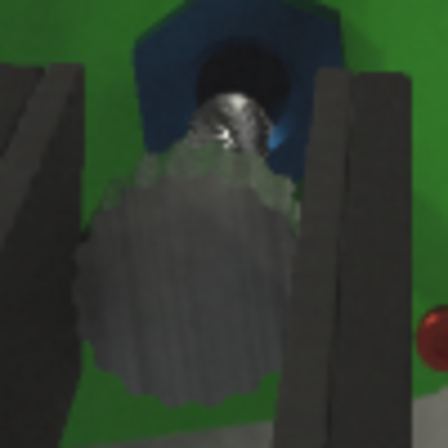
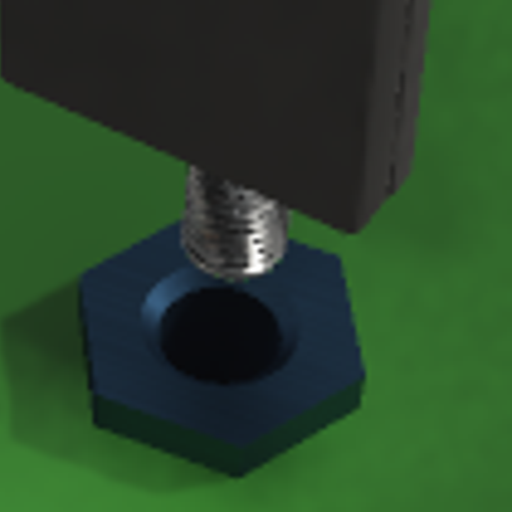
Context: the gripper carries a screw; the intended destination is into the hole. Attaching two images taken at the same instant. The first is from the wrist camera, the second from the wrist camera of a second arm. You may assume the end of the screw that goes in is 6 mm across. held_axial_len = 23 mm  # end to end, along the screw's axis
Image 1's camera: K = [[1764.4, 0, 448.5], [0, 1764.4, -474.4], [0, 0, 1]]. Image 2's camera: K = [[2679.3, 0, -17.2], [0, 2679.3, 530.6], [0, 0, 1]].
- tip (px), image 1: x=230, y=132
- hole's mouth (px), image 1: x=242, y=95
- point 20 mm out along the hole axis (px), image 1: x=213, y=215
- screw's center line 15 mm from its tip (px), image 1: x=206, y=229
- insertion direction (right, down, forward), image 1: [-0.02, -0.06, 1.00]
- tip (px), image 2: x=233, y=242
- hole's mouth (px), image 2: x=220, y=324
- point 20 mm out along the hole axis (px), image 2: x=247, y=83
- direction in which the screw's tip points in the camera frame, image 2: [0.00, 0.57, 0.82]
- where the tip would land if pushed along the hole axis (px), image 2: x=224, y=323
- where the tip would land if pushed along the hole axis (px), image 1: x=239, y=93
